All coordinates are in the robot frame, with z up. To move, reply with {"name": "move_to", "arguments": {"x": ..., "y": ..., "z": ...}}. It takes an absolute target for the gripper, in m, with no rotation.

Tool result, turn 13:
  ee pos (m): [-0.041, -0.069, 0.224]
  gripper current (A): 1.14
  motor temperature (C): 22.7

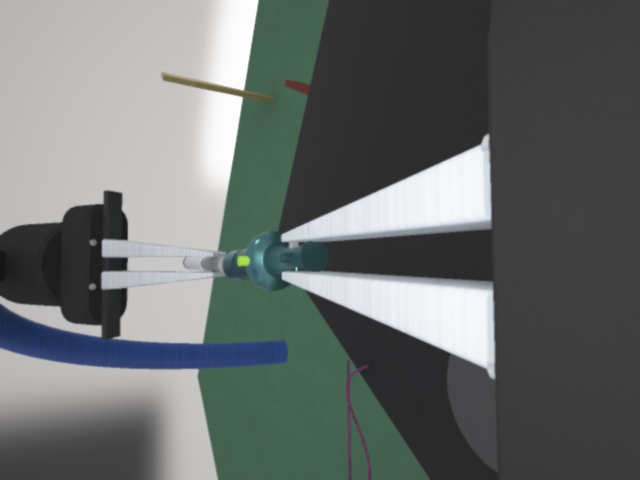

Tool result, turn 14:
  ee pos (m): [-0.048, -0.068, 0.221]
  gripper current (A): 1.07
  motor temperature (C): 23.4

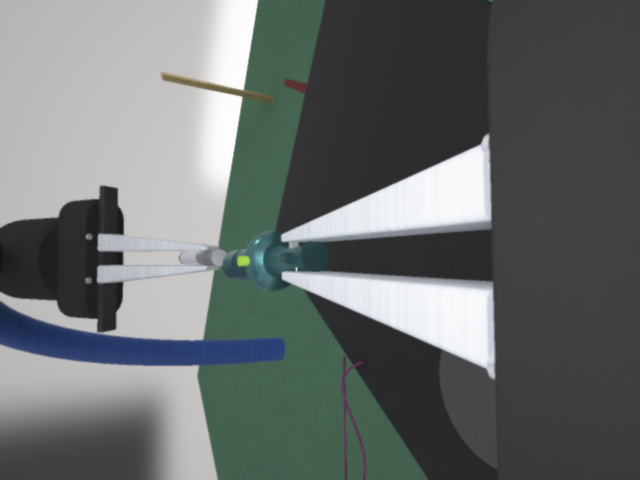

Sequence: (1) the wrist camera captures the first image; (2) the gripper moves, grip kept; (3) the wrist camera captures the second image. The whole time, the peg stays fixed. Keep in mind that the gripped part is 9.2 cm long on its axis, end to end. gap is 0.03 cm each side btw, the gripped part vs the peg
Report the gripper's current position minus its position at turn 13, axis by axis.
[-0.007, 0.001, -0.003]

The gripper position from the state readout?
[-0.048, -0.068, 0.221]
